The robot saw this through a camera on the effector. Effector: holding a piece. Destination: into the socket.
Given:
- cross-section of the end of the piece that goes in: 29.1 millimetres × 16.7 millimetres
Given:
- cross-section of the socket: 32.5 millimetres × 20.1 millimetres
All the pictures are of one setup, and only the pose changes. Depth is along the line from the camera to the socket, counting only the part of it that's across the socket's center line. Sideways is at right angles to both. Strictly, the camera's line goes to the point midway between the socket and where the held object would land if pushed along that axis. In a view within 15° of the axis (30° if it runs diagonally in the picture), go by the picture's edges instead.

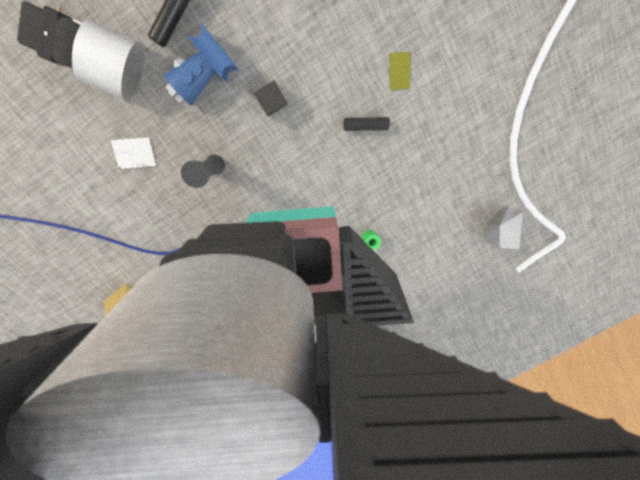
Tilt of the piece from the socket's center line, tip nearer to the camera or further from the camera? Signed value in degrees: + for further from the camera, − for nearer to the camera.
-2
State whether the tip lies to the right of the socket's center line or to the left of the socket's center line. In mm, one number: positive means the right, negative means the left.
-17.7
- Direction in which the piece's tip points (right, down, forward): [-0.05, -0.40, 0.92]
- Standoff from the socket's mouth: 2.8 mm

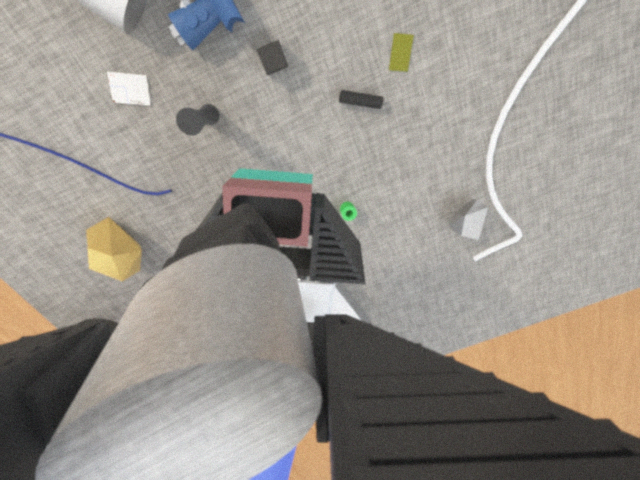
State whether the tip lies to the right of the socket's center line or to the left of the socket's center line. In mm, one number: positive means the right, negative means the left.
-10.7
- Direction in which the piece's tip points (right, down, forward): [-0.18, -0.44, 0.88]
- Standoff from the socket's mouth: 30.2 mm

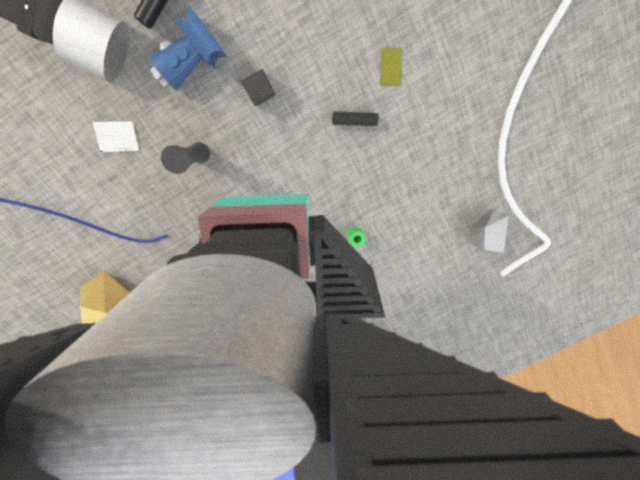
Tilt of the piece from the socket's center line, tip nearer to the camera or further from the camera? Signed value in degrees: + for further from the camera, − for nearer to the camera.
0
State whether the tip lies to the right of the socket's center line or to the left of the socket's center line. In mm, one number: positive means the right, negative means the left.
0.0
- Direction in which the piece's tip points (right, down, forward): [-0.01, -0.34, 0.94]
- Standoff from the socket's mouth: 0.9 mm

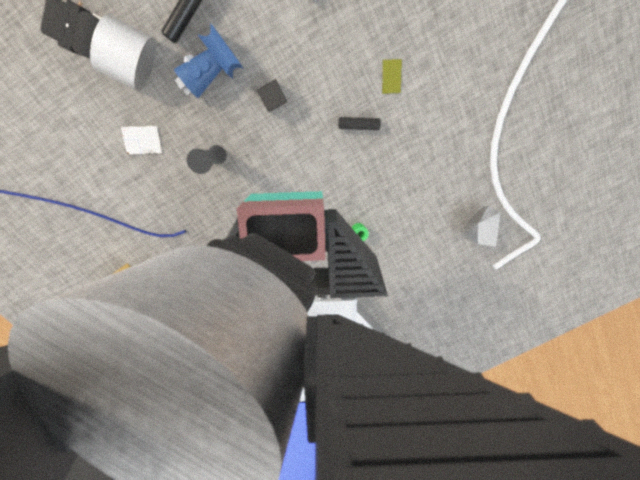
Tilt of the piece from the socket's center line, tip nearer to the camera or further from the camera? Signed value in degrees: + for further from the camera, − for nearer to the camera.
6
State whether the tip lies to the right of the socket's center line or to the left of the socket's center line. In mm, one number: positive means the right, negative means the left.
1.0
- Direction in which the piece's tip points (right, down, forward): [0.13, -0.20, 0.97]
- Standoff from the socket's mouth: 27.8 mm

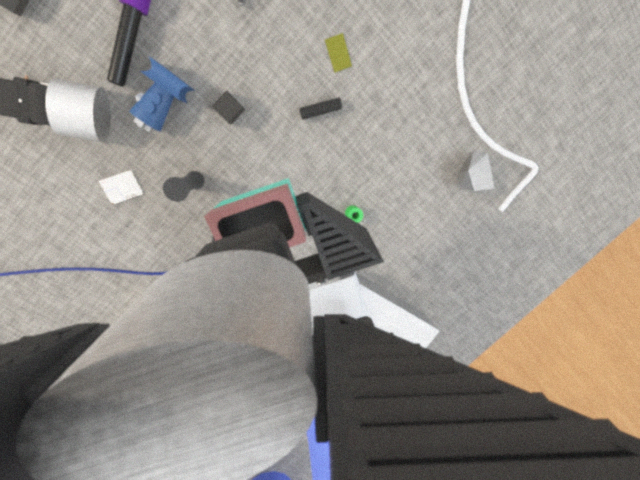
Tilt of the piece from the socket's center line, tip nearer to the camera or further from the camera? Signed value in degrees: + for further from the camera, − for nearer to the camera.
0
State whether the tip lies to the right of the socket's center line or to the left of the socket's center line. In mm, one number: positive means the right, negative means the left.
0.4
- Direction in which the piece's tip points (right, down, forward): [-0.07, -0.32, 0.94]
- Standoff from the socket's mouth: 27.6 mm

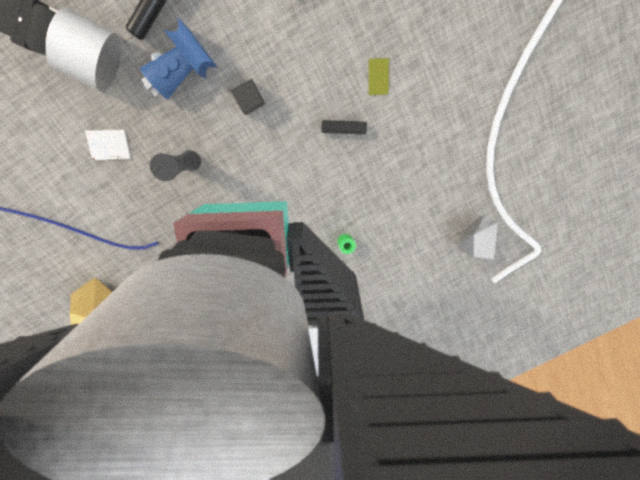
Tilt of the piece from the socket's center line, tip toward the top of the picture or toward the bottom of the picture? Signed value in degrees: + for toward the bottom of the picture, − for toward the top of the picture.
0
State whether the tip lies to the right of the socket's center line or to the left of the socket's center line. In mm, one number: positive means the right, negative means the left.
2.2
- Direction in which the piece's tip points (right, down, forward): [-0.14, -0.31, 0.94]
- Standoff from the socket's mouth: 2.0 mm

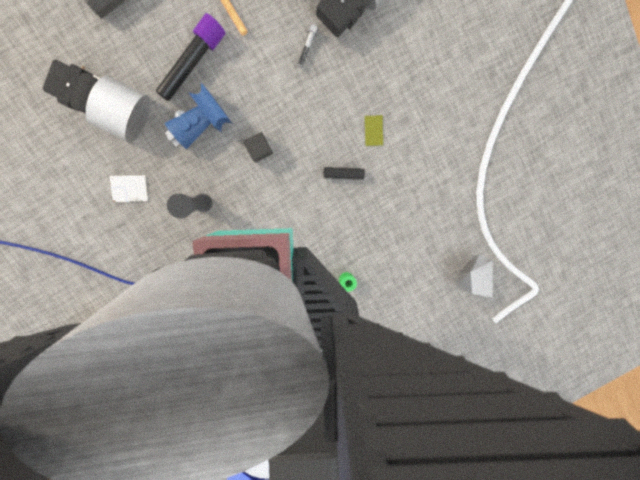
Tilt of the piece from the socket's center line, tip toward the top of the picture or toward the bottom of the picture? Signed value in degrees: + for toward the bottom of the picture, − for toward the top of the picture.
0
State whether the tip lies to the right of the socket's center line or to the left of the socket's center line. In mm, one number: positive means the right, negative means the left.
-1.5
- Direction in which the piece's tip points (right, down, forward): [-0.19, -0.16, 0.97]
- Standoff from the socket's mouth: 12.8 mm

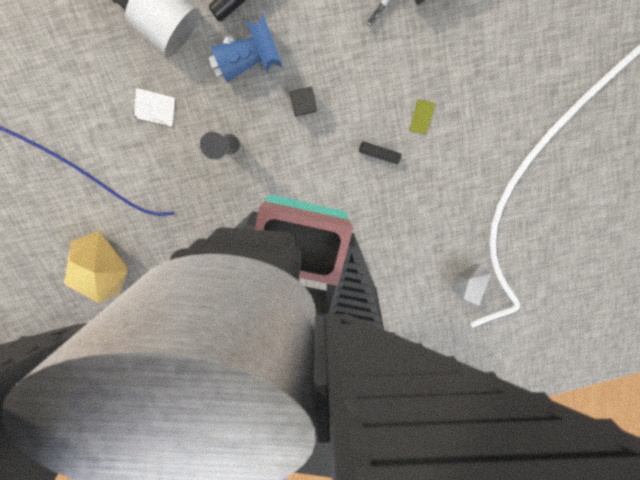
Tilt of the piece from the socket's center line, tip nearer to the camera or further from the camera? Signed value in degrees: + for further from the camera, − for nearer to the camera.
-3
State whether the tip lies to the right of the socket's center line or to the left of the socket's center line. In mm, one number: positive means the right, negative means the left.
-16.5
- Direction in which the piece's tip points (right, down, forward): [-0.01, -0.34, 0.94]
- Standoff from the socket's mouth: 12.8 mm
